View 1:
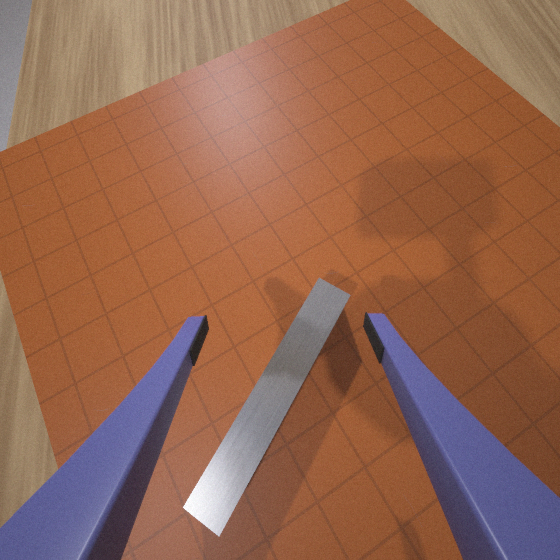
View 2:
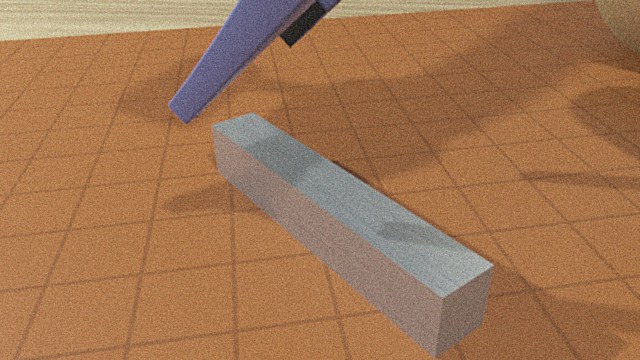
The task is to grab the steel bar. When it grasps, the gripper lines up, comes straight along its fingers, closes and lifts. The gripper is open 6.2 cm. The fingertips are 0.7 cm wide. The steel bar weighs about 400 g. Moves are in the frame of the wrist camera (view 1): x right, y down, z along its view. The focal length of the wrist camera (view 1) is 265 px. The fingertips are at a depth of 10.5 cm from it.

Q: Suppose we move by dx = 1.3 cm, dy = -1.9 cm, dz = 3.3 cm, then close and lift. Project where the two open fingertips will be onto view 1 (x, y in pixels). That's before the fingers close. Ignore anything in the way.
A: (250, 275) and (369, 272)

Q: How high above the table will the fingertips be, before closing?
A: 2.9 cm

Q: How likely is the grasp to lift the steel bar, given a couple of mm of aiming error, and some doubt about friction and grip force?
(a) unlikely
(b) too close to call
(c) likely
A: a

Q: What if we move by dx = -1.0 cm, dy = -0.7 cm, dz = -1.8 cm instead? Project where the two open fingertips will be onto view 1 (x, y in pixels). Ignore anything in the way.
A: (162, 309) and (350, 306)

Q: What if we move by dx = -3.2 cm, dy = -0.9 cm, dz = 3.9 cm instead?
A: (169, 293) and (282, 291)

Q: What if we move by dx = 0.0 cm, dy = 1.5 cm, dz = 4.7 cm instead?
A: (229, 335) and (338, 333)

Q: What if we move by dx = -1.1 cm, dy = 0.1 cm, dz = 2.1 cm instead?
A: (196, 317) and (326, 315)
